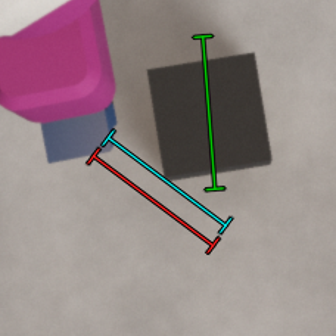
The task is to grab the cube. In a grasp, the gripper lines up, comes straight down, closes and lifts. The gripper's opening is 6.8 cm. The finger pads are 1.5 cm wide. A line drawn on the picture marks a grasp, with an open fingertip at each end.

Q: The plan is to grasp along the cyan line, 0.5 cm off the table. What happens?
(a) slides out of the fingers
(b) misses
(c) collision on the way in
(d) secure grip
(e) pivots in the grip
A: a
